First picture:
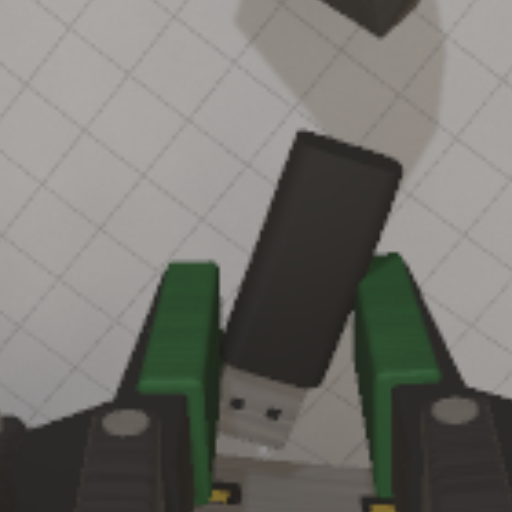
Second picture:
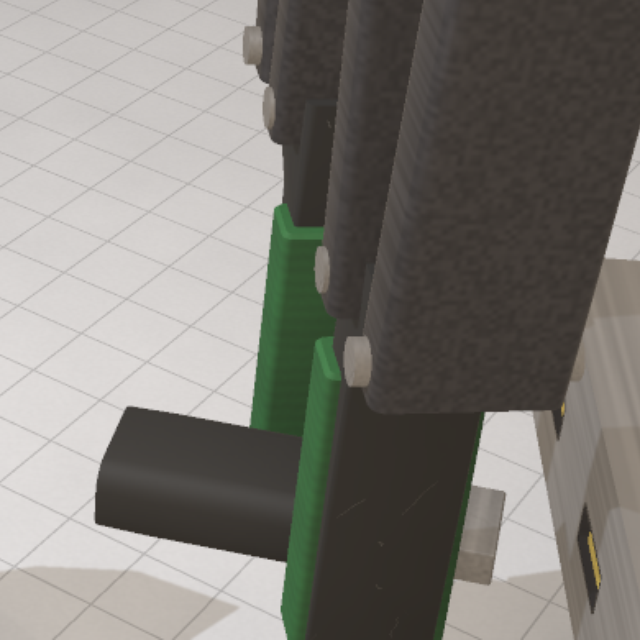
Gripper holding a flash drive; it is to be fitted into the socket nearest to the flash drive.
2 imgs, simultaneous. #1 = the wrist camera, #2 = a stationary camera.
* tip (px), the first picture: (242, 433)
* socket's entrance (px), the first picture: (195, 489)
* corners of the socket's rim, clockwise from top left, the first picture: (153, 474), (238, 485), (237, 503), (150, 493)
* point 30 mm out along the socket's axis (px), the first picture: (217, 309)
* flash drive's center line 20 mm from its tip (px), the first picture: (288, 317)
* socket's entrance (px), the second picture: (588, 557)
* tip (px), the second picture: (498, 538)
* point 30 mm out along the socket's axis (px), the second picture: (319, 540)
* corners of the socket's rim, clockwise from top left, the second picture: (585, 503), (600, 578), (592, 613), (577, 538)
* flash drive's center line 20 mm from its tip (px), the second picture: (326, 505)
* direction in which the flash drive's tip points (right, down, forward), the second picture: [0.98, 0.17, -0.11]
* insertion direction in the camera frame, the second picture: [0.99, 0.07, 0.07]
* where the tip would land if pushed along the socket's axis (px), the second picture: (577, 543)
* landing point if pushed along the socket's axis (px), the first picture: (235, 483)
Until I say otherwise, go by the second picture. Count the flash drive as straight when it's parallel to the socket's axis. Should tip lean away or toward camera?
away
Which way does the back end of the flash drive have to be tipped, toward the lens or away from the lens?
Toward the lens
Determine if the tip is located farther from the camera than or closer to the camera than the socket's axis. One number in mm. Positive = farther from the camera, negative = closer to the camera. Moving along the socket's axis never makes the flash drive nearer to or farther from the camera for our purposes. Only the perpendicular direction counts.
6
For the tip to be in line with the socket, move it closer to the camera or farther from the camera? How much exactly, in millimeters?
6 mm closer
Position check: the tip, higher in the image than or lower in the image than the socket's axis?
higher
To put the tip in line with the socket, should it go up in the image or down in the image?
down
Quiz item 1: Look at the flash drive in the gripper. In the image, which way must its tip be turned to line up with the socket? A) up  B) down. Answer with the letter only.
A
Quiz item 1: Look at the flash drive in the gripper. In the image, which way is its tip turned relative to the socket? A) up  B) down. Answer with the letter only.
B
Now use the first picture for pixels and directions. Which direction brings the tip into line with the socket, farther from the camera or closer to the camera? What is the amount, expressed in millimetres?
3 mm closer
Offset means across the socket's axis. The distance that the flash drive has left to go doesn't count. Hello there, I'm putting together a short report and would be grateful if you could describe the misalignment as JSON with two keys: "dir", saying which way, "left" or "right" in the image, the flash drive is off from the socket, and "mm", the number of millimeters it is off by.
{"dir": "right", "mm": 6}
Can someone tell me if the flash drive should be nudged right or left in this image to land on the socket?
It should be nudged left.
